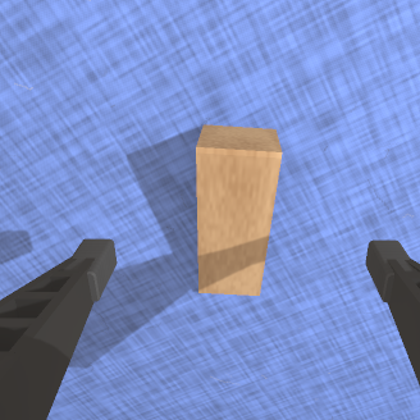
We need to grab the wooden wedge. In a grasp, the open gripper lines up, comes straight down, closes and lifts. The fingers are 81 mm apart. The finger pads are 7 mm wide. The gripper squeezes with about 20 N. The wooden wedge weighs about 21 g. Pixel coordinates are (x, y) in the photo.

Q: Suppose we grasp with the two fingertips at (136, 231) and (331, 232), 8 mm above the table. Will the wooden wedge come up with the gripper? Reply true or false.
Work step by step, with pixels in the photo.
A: Way in: clear.
The fingers overlap it by 8 mm from their tips.
Width at the pads: 28 mm
Once gripped, the pads press on it head-on.
Weight: about 21 g
Center of mass: (235, 203), 14 mm horizontally from the middle of where it's gripped
The pads can hold that.
Answer: true
